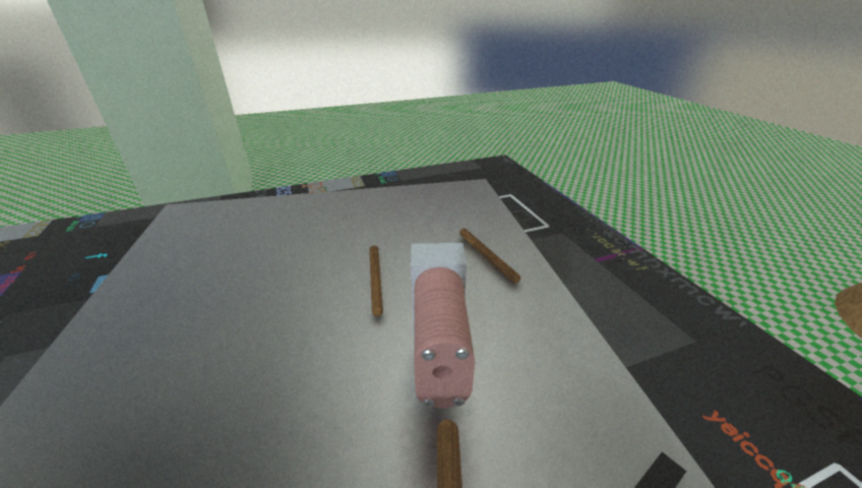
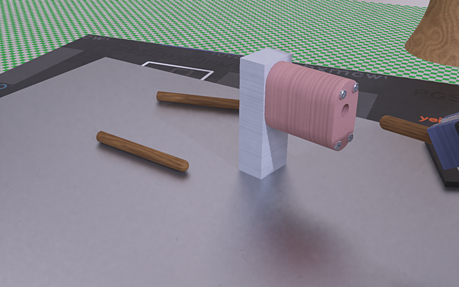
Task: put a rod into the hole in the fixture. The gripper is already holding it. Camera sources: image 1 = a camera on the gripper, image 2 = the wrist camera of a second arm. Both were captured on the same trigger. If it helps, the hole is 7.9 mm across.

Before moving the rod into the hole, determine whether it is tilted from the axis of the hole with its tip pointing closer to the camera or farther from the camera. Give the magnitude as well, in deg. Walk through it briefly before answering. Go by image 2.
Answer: Tip at (380, 120)
20 mm back along its center line: (416, 131)
If it were straight, that would be at (417, 132)
The difference has a component of 0.6 px closer to the camera
At about 0.7 px/mm, that's 0.6 / 0.7 = 0.9 mm
Its back end leans asin(0.9 / 20) = 3° that way, so its tip points farther from the camera
Answer: Farther, 3°
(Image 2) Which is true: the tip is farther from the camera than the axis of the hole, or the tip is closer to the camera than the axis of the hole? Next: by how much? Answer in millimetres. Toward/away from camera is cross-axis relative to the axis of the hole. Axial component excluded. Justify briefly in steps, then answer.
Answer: Image 2: tip at (380, 120), hole at (345, 110)
Image 1: tip at (447, 421), hole at (442, 372)
Let g be the gap along the axis, d the offset away from image 2's camera, and s the offset downward in image 2
s ≈ -0.5 mm
In image 2 it looks 18.7 mm out along the axis: 0.9 g + 0.44 d = 18.7
In image 1 it looks 0.5 mm across the axis (right is positive): 0.87 d - 0.5 s = 0.5
Solving: g = 20.6 mm, d = 0.3 mm
Answer: Farther, 0.3 mm
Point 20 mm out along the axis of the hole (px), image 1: (445, 420)
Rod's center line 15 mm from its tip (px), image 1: (449, 465)
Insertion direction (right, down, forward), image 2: [-0.75, -0.30, 0.59]
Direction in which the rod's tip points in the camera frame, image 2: [-0.73, -0.29, 0.62]
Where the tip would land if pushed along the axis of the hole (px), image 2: (345, 109)
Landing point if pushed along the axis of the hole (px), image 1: (443, 371)
